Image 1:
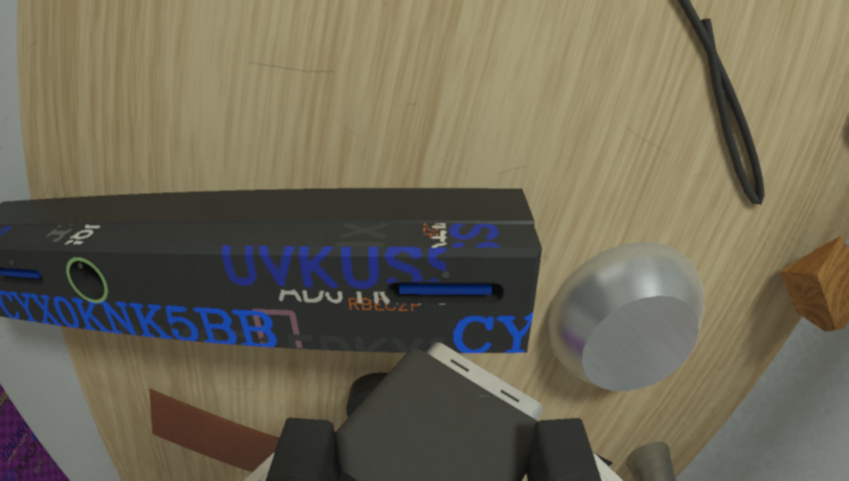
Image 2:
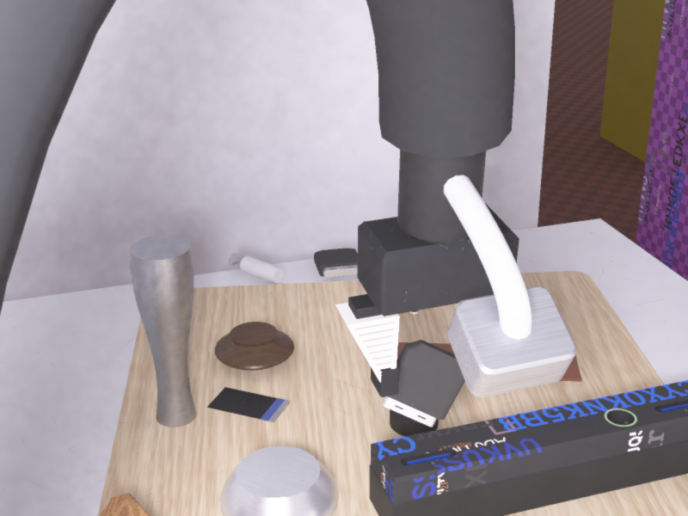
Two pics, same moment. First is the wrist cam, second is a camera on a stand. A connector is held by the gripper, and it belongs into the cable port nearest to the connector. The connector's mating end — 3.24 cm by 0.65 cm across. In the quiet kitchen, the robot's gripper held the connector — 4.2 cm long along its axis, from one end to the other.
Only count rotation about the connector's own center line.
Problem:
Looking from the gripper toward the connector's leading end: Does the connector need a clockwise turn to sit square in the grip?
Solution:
no

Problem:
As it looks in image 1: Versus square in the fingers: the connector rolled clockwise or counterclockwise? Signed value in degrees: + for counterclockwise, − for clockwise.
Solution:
-15
